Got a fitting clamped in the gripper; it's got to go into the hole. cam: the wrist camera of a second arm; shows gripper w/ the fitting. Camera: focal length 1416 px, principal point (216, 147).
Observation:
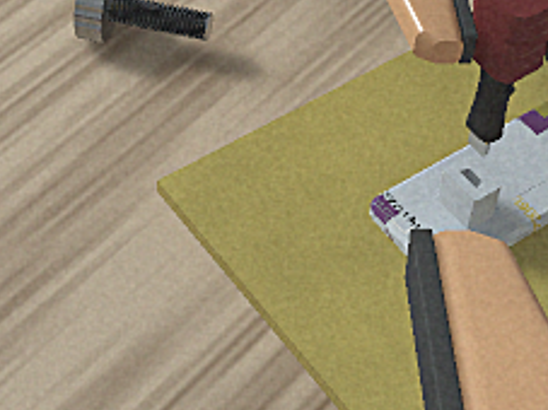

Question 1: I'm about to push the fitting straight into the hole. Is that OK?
Yes. It's lined up and straight, so guide it straight in.

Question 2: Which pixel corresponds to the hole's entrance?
(472, 177)

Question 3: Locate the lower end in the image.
(479, 148)

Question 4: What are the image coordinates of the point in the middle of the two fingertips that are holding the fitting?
(512, 50)

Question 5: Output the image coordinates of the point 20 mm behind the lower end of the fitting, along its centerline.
(500, 65)

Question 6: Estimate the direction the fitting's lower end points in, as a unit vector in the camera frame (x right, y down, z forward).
[-0.02, 0.64, 0.77]

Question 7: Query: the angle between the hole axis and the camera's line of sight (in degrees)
40 degrees

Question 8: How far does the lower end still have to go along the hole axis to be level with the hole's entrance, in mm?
7.7 mm

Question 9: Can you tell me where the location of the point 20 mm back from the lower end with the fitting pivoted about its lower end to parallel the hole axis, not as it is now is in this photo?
(500, 65)

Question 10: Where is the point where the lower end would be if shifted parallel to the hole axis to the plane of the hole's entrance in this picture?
(471, 177)

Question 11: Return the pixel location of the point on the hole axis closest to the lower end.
(479, 148)
